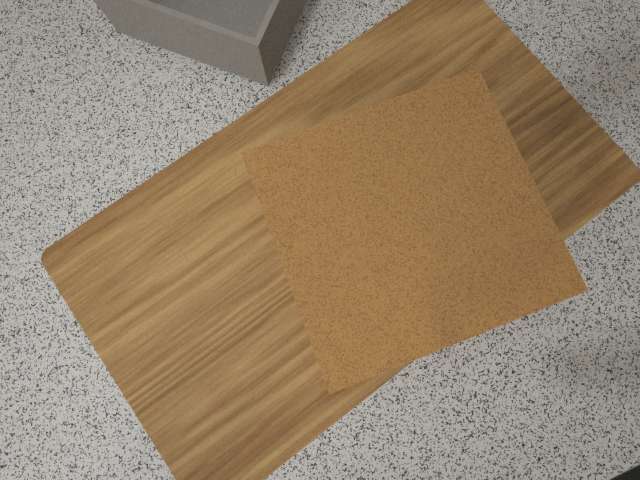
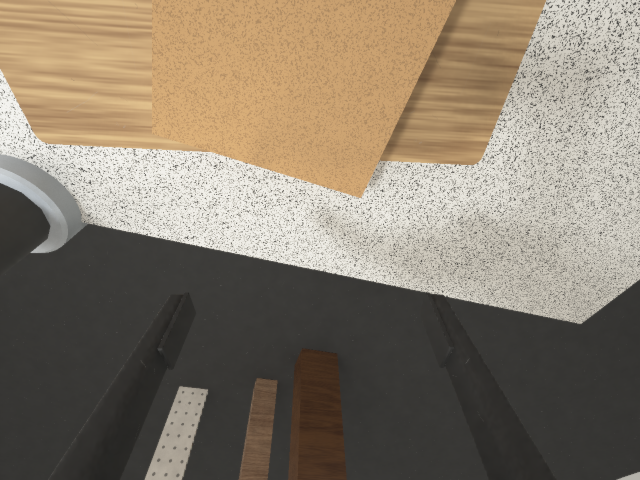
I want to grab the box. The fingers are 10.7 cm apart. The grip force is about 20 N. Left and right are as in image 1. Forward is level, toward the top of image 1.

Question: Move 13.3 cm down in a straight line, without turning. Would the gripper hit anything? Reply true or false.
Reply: false
